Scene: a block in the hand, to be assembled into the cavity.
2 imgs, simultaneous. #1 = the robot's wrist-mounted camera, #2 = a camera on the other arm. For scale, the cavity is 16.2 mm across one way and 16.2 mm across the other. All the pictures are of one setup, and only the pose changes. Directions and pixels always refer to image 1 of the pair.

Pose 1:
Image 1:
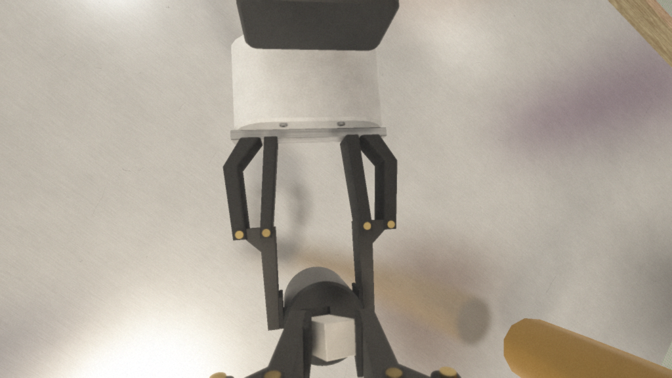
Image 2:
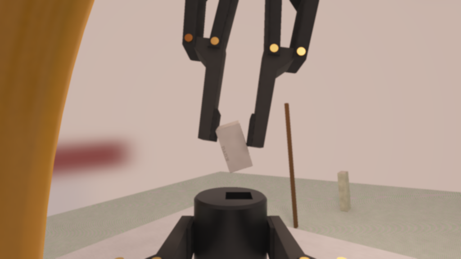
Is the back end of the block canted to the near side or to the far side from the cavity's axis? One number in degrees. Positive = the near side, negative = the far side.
+6
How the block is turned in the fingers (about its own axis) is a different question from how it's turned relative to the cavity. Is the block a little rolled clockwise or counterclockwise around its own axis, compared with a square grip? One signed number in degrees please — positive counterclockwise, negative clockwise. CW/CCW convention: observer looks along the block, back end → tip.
+4
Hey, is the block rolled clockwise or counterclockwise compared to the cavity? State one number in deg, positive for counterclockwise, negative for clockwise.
-2
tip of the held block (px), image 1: (316, 332)
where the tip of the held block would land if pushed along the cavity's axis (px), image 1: (313, 319)

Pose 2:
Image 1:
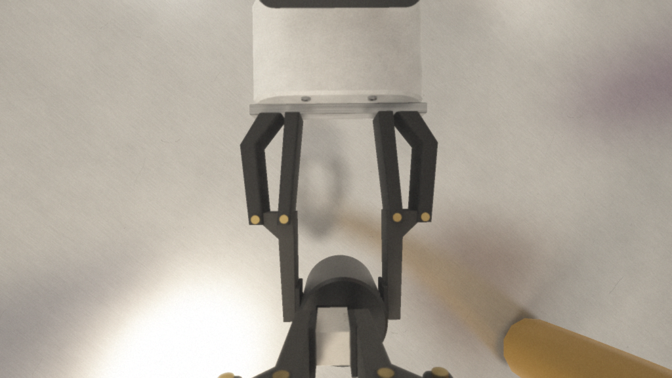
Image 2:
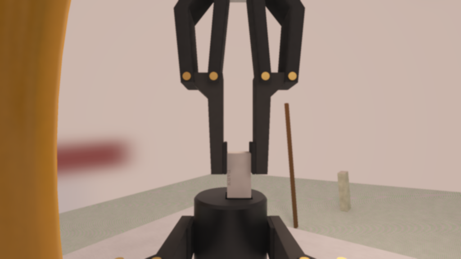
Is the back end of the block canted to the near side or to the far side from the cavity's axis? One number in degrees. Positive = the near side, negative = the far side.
0
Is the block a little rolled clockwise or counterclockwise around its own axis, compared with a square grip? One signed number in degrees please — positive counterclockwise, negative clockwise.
0
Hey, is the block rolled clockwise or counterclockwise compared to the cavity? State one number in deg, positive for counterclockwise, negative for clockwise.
0
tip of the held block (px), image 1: (332, 321)
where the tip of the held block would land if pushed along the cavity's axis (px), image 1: (332, 321)

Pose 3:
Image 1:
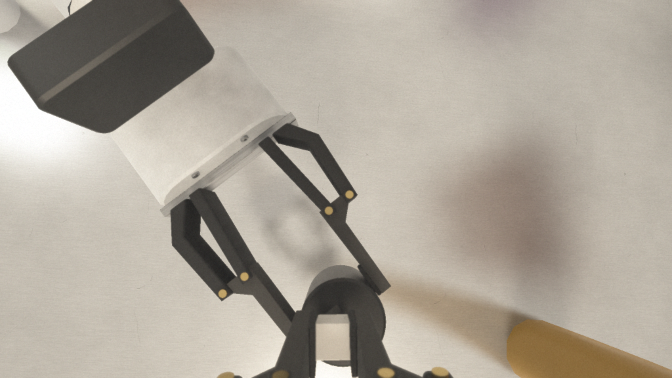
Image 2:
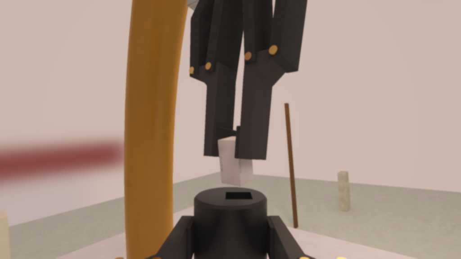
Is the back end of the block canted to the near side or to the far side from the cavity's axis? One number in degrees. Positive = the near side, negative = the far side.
+8
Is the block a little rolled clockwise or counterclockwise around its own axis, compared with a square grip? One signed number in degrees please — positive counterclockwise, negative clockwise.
0
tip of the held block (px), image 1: (333, 329)
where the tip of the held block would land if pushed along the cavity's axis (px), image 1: (333, 323)

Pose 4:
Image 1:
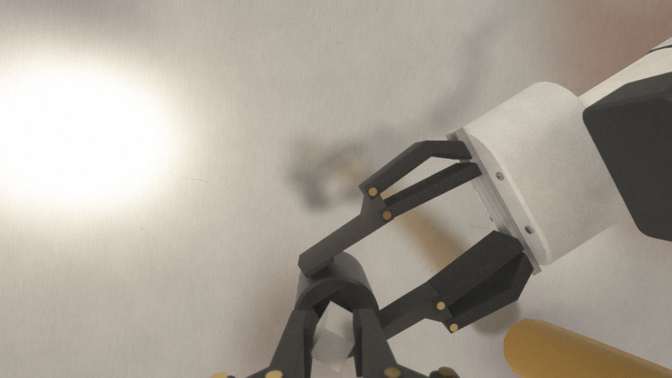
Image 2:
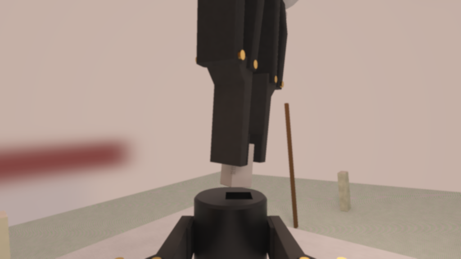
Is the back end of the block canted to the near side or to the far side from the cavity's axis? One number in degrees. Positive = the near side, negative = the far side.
+2
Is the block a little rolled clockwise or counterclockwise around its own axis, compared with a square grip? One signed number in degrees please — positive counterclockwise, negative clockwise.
-30
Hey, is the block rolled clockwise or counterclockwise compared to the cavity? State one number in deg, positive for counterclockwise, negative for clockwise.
+30
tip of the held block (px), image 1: (336, 320)
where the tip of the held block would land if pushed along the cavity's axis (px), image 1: (335, 314)
